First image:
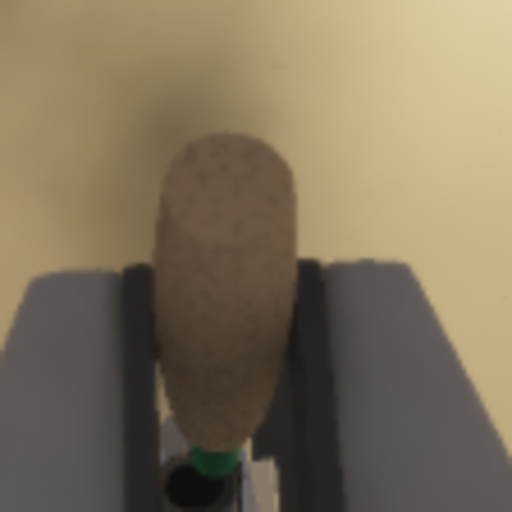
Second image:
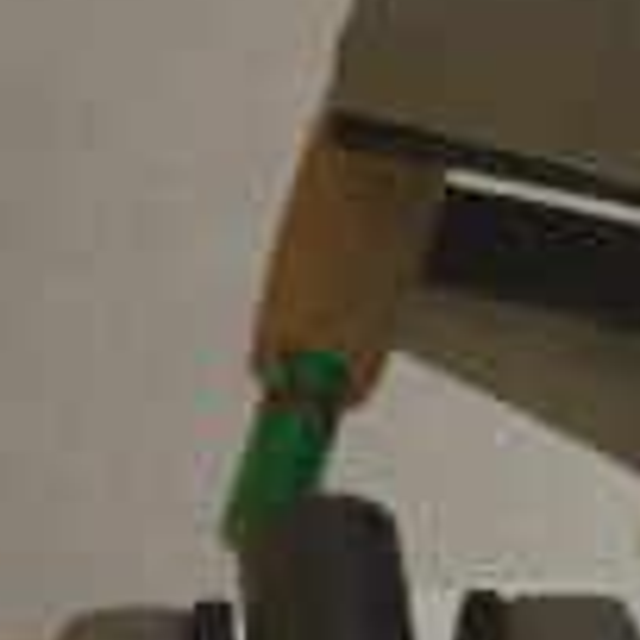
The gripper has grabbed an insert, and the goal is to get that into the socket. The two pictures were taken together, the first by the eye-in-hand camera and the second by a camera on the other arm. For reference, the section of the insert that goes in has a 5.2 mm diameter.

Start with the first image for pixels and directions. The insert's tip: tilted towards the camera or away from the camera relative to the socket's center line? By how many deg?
Away, 20°
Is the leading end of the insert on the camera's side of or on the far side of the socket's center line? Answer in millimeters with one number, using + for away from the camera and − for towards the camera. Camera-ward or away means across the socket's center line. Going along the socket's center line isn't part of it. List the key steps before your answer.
The first image: tip at (214, 454), socket at (193, 485)
The second image: tip at (259, 544), socket at (315, 533)
Let g be the gap along the axis, d the offset away from the first image's camera, and s the offset to the right in the first image
s ≈ 2.2 mm
In the first image it looks 3.2 mm out along the axis: 0.61 g + 0.79 d - 0.01 s = 3.2
In the second image it looks -0.2 mm out along the axis: 0.86 g + 0.01 d - 0.51 s = -0.2
Solving: g = 1.0 mm, d = 3.3 mm
=> 3.3
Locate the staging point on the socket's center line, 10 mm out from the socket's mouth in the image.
(193, 421)
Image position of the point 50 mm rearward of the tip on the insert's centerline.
(228, 194)
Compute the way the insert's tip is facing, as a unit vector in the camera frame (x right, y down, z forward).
[0.00, 0.46, 0.89]
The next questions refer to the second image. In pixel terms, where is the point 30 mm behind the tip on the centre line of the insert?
(369, 186)
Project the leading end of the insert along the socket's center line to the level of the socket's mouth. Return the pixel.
(260, 558)
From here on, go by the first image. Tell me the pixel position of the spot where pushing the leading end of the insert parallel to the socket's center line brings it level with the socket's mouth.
(214, 460)
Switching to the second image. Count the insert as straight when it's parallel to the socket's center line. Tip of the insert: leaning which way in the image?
Left
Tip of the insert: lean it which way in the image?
Right
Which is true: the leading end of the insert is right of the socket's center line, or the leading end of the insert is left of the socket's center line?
Left
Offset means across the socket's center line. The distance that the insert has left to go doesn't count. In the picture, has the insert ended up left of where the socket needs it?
Yes
